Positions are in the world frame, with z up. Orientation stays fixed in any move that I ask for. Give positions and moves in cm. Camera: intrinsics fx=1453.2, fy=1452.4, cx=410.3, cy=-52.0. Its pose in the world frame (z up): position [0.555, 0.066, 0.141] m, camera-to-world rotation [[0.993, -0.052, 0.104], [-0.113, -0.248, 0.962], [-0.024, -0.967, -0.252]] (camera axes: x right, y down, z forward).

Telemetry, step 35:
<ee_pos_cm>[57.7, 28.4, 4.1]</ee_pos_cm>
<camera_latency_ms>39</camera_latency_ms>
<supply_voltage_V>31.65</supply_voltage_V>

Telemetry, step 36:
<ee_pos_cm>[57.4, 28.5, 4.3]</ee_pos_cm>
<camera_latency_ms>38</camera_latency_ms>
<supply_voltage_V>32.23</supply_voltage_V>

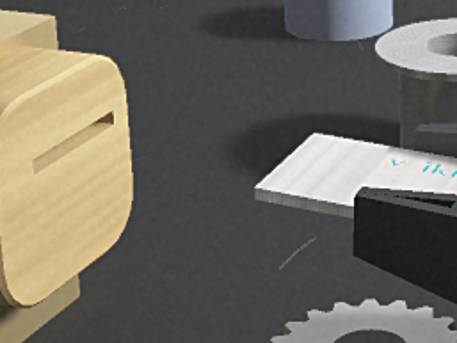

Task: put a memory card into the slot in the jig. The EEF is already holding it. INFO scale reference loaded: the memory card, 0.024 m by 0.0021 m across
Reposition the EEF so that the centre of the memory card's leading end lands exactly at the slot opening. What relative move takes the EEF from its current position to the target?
[-3.7, 2.0, -0.1]

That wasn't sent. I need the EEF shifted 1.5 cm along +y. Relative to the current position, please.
[0.0, 1.5, 0.0]

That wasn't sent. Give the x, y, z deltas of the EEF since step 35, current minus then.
[-0.3, 0.1, 0.2]
